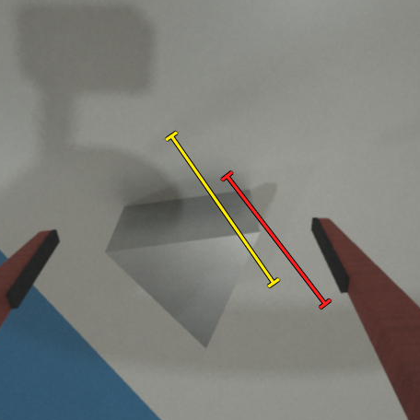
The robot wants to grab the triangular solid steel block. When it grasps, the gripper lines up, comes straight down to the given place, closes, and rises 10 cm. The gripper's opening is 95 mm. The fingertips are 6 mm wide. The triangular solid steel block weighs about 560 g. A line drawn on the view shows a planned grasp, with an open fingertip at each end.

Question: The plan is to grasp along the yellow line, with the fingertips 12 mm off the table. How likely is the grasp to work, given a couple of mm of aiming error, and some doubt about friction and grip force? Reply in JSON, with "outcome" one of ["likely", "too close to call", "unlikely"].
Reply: {"outcome": "unlikely"}
